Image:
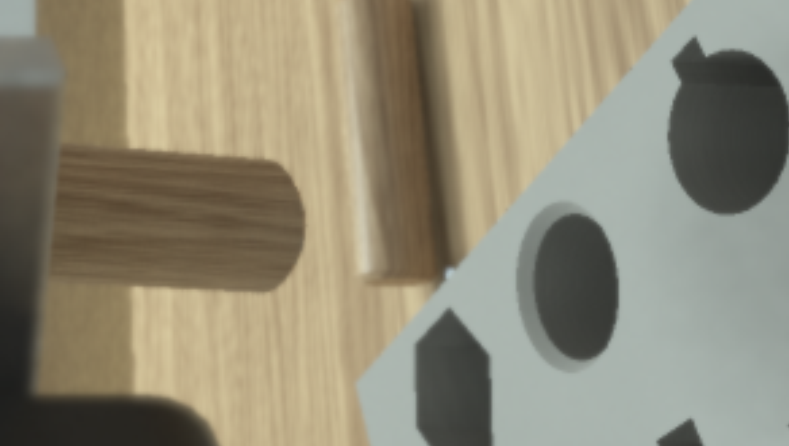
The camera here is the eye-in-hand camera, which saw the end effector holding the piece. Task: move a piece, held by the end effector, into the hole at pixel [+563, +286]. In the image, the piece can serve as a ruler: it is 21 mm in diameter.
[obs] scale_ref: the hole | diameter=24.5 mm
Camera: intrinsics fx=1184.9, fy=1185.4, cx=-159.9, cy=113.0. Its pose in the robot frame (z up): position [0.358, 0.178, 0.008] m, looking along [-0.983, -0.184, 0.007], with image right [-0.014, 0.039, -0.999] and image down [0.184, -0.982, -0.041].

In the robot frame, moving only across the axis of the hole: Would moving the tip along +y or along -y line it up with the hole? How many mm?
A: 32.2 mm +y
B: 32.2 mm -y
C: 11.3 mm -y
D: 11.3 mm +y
C
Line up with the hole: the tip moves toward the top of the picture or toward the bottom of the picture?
down
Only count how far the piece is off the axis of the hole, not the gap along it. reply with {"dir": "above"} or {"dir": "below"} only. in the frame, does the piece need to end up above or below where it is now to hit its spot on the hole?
{"dir": "below"}
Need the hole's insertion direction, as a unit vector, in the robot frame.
[0.00, 0.00, -1.00]
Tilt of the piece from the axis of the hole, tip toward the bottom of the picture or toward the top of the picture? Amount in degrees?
1° down
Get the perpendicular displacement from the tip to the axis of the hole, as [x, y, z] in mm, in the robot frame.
[-11.0, -11.3, 0.0]
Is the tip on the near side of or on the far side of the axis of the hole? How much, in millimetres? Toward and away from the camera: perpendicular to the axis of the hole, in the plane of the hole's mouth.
13.7 mm to the near side
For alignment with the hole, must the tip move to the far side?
yes
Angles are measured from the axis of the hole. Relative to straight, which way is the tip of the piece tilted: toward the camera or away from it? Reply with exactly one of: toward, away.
away
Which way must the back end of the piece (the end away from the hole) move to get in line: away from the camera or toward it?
Away from the camera
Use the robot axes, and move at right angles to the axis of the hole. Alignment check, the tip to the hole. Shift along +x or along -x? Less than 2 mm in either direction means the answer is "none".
-x
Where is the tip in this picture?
(272, 226)
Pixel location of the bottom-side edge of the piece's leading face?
(271, 280)
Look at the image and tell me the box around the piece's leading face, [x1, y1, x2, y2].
[241, 172, 305, 280]
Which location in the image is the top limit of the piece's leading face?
(273, 172)
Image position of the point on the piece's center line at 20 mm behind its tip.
(157, 218)
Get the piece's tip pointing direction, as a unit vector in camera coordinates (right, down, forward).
[0.97, 0.08, 0.24]
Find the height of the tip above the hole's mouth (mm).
53.9
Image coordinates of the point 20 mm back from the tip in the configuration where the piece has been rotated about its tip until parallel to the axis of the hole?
(145, 220)
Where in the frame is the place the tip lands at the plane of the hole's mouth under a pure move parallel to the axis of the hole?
(615, 240)
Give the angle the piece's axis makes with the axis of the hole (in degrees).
14
